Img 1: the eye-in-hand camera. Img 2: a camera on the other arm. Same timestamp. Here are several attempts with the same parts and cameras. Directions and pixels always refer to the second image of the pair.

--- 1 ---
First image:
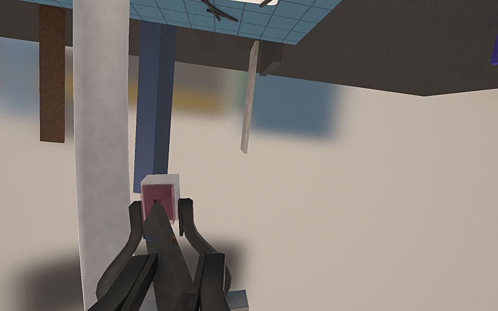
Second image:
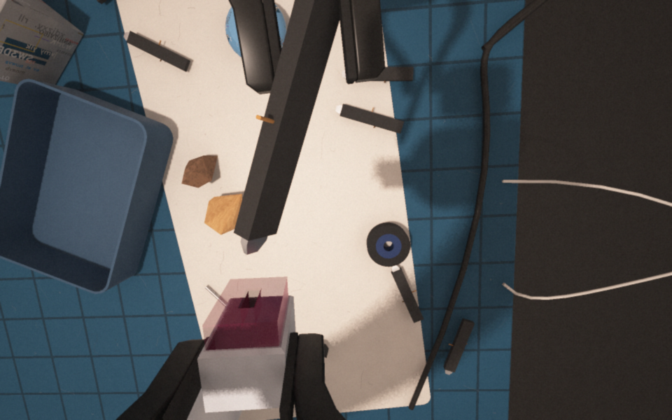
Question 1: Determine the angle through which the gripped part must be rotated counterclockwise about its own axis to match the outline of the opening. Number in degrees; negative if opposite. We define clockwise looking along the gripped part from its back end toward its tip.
+30

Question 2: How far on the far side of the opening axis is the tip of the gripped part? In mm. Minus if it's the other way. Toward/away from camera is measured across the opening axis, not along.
+3.9

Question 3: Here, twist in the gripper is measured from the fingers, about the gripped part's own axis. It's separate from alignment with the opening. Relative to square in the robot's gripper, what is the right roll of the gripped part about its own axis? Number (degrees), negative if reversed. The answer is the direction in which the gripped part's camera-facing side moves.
-30

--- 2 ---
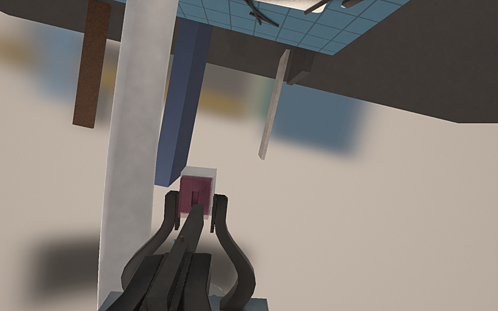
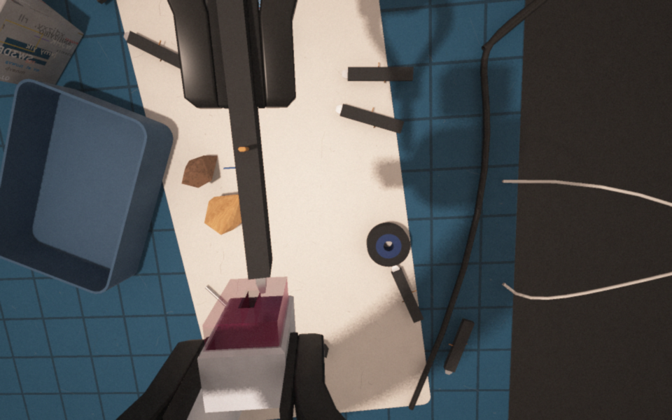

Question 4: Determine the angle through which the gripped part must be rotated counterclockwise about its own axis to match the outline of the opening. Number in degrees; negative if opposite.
-6

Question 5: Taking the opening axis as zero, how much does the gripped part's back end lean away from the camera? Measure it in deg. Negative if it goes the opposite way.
+2

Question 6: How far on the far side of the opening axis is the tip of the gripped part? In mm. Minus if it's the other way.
-4.9

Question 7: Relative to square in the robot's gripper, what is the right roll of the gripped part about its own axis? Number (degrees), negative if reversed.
0

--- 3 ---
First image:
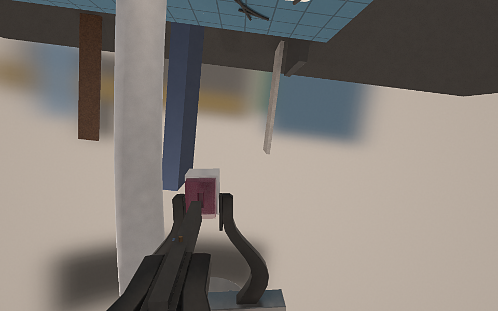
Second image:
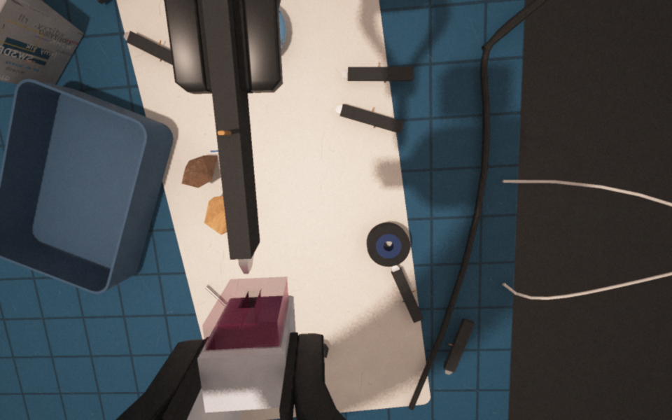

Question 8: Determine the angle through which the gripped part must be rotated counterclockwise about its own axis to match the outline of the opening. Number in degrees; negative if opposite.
0

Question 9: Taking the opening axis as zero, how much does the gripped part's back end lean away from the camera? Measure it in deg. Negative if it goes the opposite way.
0

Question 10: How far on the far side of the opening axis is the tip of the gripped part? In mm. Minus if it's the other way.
0.0

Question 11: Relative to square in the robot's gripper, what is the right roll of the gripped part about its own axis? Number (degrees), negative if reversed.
0
